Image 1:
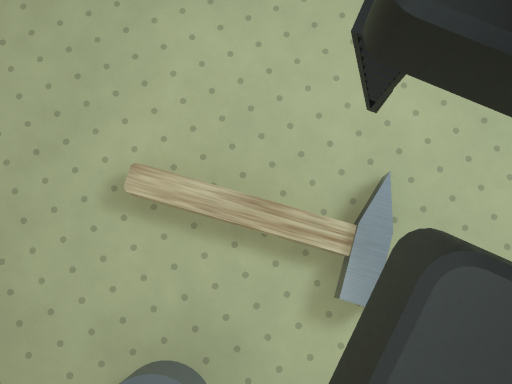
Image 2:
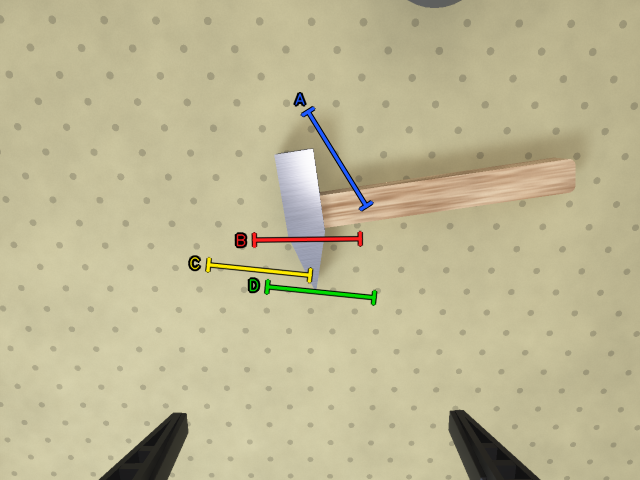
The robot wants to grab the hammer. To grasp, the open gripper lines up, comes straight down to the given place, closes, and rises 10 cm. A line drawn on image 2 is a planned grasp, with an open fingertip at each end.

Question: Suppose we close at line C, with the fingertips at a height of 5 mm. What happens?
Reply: A finger hits the hammer on the way in.
